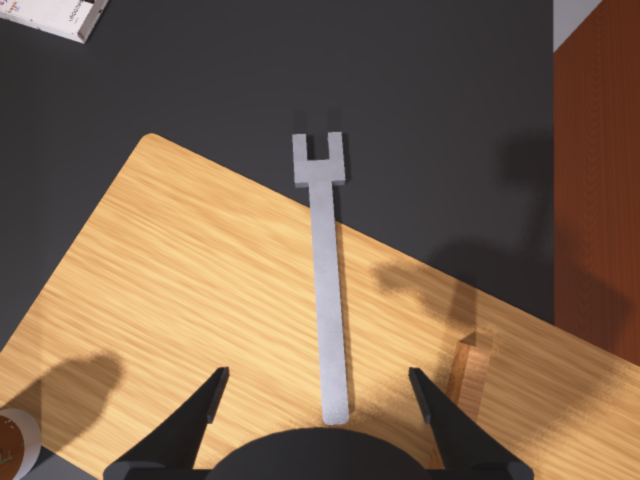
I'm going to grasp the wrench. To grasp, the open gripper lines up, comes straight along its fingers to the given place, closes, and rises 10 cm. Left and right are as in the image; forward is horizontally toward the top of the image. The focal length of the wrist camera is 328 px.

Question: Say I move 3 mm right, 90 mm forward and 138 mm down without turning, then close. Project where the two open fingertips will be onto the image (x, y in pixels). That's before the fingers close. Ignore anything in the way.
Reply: [282, 226] and [363, 227]

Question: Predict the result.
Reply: It's held firmly, and lifts cleanly.

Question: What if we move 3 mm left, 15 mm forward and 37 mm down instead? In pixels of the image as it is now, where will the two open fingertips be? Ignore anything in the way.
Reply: [245, 324] and [382, 324]

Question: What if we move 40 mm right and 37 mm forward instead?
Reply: [333, 275] and [502, 275]

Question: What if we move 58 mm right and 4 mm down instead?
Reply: [379, 368] and [552, 369]

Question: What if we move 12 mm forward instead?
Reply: [231, 337] and [406, 337]

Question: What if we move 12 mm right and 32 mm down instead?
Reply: [272, 357] and [415, 357]

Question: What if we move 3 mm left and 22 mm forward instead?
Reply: [225, 313] and [398, 313]

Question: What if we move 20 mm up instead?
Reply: [212, 383] and [425, 383]

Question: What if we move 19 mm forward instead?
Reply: [230, 319] and [404, 320]
